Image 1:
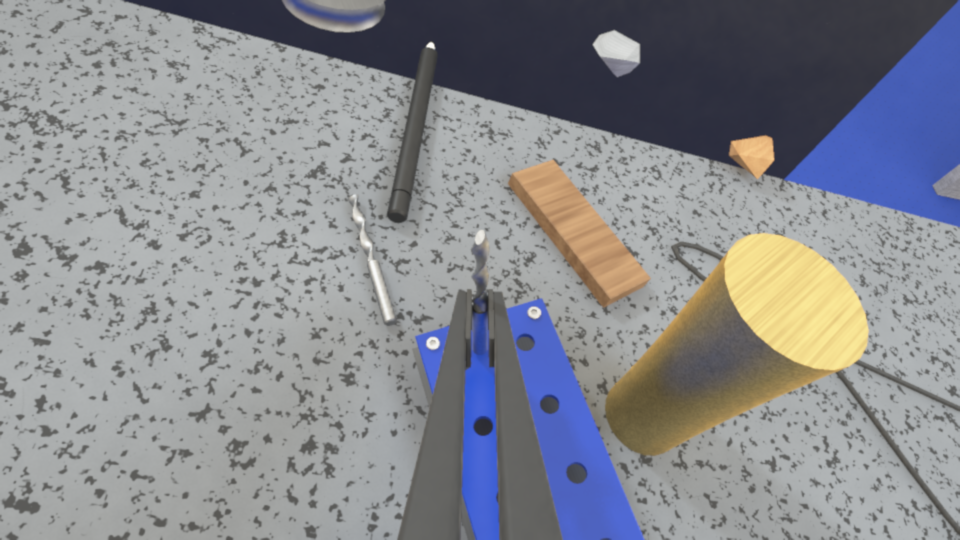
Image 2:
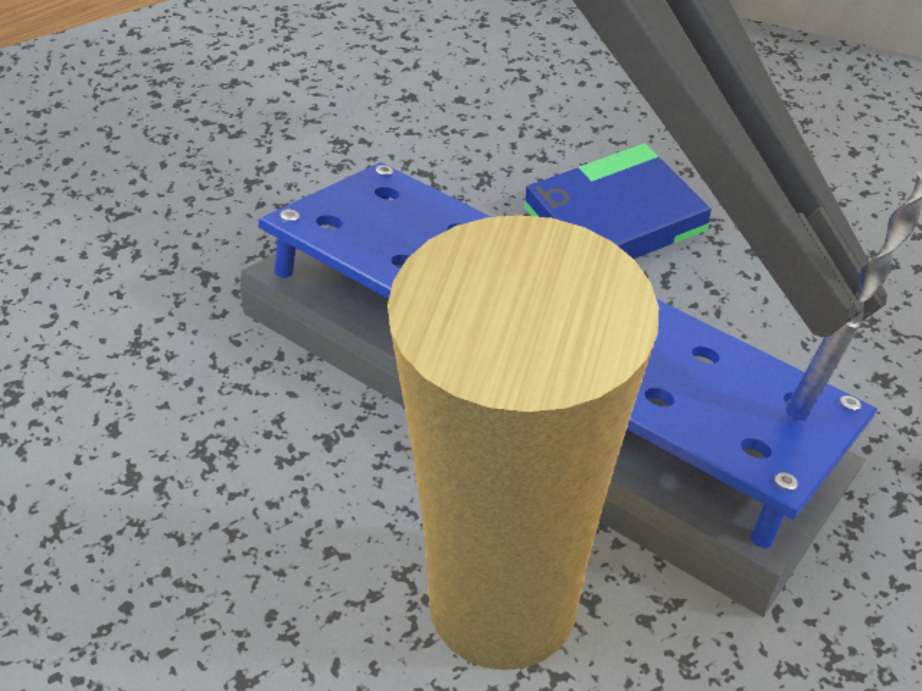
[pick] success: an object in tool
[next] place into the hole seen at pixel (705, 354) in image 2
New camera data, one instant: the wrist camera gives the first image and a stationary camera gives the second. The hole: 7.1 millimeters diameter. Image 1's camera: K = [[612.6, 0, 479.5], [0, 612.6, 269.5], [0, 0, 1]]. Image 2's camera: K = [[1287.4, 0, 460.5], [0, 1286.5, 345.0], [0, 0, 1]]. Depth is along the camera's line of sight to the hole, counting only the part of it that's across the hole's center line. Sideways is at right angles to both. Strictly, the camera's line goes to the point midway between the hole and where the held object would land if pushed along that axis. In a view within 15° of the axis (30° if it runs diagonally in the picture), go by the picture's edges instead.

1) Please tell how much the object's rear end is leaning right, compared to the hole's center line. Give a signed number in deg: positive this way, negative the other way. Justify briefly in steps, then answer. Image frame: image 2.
Leading end at x=795, y=413
50 mm back along its center line: x=891, y=242
If it were straight, that would be at x=872, y=227
The difference has a component of 22.4 px right
At about 5.0 px/mm, that's 22.4 / 5.0 = 4.5 mm
Its rear end leans asin(4.5 / 50) = 5° that way, so its leading end points left
Answer: 5
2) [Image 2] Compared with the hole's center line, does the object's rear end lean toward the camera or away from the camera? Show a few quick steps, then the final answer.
If it were straight, the object would be seen about 57° from end-on
It's seen about 54° from end-on
Its rear end leans 57 - 54 = 3° toward the camera, so its leading end points away from the camera
Answer: toward
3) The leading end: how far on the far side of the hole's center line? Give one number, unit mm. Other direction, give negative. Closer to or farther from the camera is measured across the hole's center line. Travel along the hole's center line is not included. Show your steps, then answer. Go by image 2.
Image 2: leading end at x=795, y=413, hole at x=705, y=354
Image 1: leading end at x=479, y=349, hole at x=483, y=425
Let g be the gap along the axis, d the offset away from image 2's camera, and s the offset to the right in image 2
s ≈ 24.3 mm
In image 2 it looks -6.3 mm out along the axis: 0.85 g + 0.53 d - 0.02 s = -6.3
In image 1 it looks -1.1 mm across the axis (right is positive): -0.86 d - 0.52 s = -1.1
Solving: g = 1.5 mm, d = -13.4 mm
Answer: -13.4
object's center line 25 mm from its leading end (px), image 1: x=479, y=313
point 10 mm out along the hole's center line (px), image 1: x=483, y=417
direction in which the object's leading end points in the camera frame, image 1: [0.00, 0.58, 0.81]
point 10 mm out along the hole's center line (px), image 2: x=717, y=321
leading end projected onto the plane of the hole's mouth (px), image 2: x=793, y=419
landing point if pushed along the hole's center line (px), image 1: x=480, y=350
